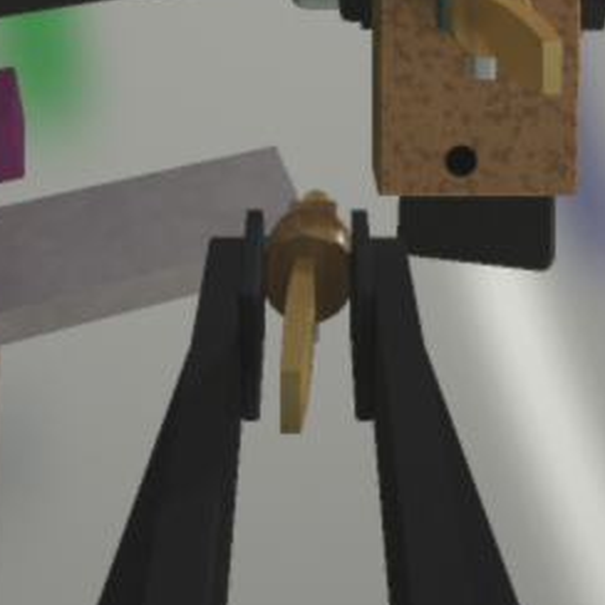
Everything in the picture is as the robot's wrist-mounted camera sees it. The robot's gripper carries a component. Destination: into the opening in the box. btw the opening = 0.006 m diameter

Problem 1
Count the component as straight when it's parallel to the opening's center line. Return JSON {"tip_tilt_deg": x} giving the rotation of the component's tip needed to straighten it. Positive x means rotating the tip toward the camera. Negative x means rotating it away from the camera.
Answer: {"tip_tilt_deg": 6}
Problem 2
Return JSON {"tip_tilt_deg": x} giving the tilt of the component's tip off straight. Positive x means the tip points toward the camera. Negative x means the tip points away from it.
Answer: {"tip_tilt_deg": -6}
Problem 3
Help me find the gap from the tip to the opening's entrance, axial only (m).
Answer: 0.0006 m
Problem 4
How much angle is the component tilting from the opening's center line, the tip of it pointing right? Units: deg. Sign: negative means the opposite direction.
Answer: 1
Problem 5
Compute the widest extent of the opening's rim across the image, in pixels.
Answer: 33 px
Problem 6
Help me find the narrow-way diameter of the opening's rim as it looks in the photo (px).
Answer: 32 px
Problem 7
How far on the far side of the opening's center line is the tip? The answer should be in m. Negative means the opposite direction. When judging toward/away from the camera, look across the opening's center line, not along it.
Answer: 0.0011
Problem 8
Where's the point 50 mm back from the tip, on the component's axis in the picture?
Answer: [300, 329]
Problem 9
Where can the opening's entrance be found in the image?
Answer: [461, 161]
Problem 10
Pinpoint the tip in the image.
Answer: [316, 205]
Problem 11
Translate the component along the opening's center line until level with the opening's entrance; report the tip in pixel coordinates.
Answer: [316, 204]
